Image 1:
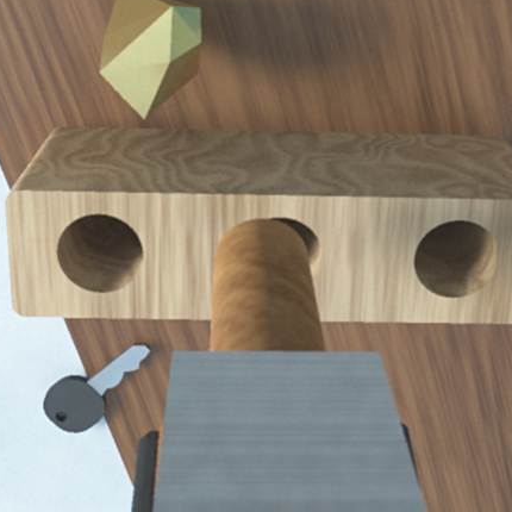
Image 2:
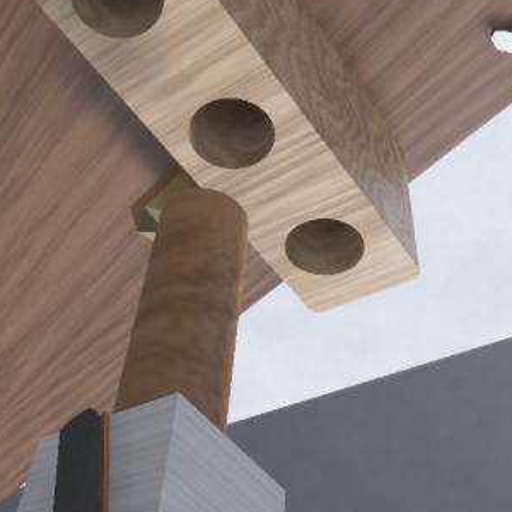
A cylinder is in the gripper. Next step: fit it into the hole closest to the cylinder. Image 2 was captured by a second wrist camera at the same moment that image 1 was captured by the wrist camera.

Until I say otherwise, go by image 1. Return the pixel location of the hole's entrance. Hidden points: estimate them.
(279,256)

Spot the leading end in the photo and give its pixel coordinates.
(261,262)

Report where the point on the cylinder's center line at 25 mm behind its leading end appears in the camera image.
(265,316)

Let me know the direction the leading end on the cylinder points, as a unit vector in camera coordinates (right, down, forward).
[-0.04, -0.32, 0.95]

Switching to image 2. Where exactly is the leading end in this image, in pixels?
(203,222)

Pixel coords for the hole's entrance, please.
(231,134)

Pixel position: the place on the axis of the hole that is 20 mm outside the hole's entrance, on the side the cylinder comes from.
(224,186)

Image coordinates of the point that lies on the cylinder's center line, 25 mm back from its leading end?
(190,300)

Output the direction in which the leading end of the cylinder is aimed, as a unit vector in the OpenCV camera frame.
[0.16, -0.66, 0.73]

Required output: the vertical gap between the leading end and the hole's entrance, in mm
22.5

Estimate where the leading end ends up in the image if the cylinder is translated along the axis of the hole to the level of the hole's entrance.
(213,163)

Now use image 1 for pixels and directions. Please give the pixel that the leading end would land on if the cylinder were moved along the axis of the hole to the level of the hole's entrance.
(259,222)

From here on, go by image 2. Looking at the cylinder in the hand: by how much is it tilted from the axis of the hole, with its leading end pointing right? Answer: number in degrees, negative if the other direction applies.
1

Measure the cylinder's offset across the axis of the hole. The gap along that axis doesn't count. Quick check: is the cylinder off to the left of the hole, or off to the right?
It's off to the left.

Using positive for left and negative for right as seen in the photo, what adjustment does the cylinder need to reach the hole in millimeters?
-3.4 mm

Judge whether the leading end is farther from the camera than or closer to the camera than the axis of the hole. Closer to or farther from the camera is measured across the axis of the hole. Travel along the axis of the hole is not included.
Farther

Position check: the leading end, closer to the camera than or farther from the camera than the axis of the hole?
Farther

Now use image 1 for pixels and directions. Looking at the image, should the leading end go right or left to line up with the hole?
Right

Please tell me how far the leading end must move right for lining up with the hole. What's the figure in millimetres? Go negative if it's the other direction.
4.4

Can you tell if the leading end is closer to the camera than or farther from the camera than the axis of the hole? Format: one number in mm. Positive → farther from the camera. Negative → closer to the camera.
-9.5

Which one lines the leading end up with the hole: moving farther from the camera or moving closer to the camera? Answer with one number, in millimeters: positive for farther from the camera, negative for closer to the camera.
9.5

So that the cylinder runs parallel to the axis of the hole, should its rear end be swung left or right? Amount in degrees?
1 deg left

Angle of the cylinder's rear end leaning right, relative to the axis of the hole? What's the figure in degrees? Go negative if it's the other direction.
1
